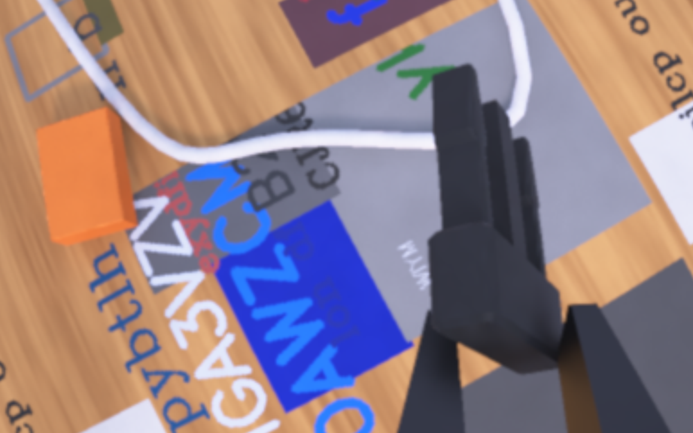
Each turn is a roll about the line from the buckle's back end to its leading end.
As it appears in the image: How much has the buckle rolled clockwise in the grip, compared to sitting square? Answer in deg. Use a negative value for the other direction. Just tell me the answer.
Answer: -26.9
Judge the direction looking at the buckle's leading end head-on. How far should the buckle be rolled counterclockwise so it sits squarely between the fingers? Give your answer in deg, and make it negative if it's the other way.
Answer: +26.9
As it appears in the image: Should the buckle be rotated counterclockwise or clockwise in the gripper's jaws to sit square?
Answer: clockwise
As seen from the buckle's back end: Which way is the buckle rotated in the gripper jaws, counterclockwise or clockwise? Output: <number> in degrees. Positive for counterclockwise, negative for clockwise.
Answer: +26.9
